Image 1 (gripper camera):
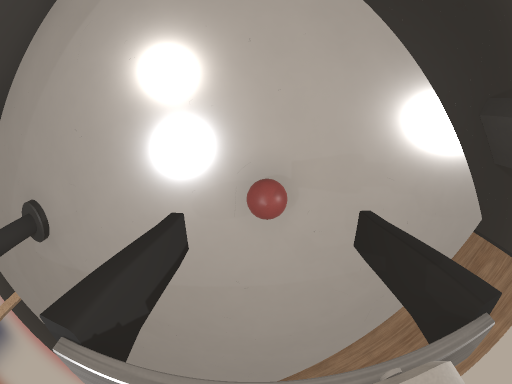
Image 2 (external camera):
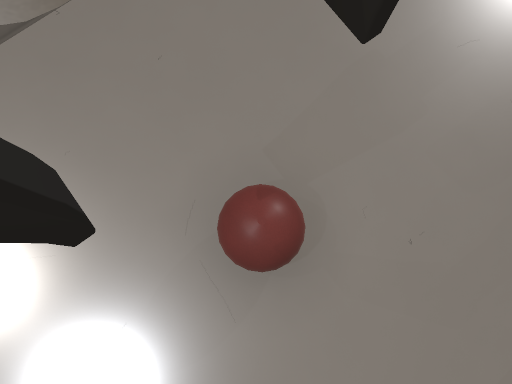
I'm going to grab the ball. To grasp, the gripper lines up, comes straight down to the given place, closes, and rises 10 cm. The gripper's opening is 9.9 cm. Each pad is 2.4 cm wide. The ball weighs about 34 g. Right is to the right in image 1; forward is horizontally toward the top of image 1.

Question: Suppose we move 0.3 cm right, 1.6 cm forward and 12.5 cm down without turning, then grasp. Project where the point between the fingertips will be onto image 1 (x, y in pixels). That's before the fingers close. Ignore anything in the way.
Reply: (267, 166)

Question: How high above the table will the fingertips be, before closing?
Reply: 3.0 cm

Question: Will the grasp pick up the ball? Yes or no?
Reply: No
